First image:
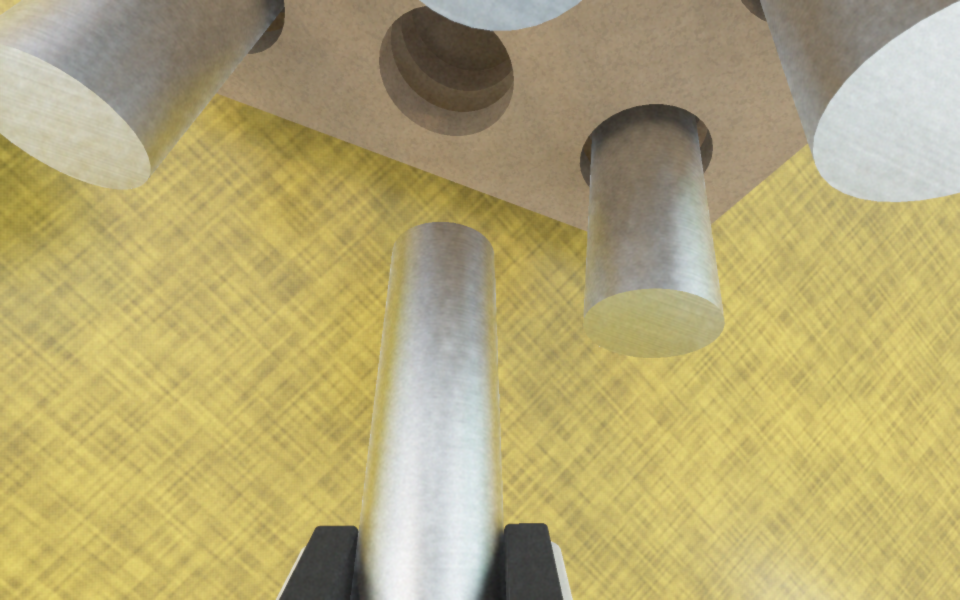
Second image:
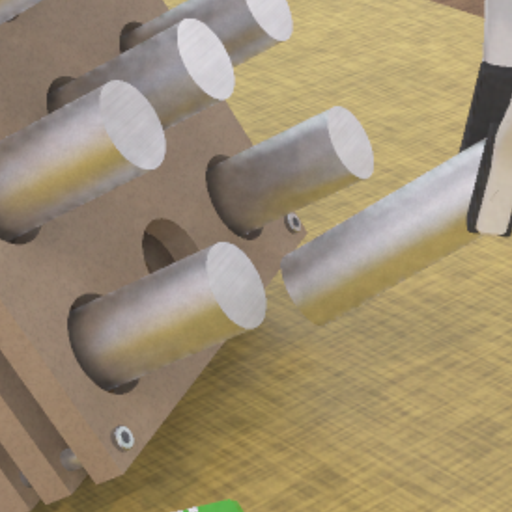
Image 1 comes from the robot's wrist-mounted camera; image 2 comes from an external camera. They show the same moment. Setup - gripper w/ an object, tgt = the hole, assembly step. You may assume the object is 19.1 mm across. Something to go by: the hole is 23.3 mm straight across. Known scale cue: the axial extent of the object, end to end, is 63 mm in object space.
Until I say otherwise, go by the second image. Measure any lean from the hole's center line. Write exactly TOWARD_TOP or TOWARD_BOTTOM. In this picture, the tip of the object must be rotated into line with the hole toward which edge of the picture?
TOWARD_TOP
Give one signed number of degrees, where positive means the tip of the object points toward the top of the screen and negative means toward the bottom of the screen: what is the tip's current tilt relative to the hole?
-6
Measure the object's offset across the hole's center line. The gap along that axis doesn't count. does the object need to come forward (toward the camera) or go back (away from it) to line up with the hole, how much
forward, 15 mm
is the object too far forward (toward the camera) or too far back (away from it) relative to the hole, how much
too far back, 15 mm
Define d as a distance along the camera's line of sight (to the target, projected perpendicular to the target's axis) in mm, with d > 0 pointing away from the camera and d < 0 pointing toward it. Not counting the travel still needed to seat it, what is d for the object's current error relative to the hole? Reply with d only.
15
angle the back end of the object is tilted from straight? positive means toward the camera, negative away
-8°
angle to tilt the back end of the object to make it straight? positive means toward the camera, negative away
+8°
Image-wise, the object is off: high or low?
Low
